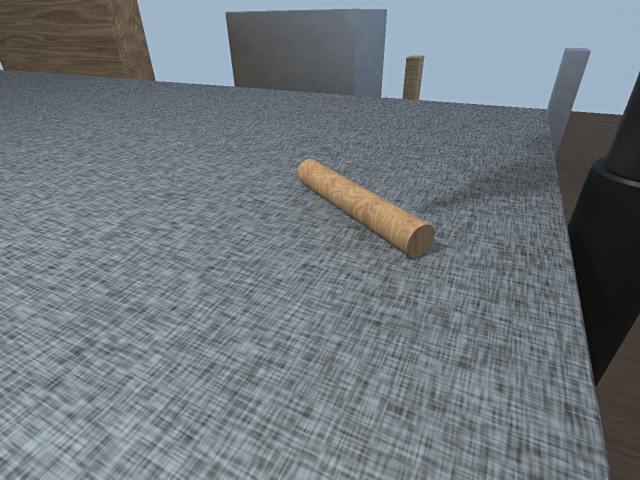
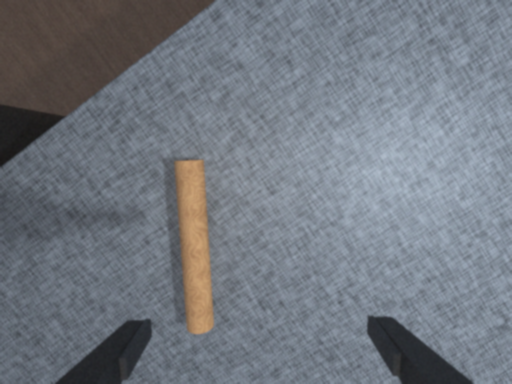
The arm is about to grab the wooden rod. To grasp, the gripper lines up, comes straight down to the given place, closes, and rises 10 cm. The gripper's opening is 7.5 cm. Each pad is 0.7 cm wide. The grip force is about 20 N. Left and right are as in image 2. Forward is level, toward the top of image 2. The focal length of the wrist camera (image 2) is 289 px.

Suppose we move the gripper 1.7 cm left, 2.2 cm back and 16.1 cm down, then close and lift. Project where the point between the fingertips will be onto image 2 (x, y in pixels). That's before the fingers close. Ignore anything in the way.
(238, 242)

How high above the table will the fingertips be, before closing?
1.4 cm

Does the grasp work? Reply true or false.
false

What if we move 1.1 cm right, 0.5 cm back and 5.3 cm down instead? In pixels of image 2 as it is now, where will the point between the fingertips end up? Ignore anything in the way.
(279, 275)

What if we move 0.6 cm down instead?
(259, 315)
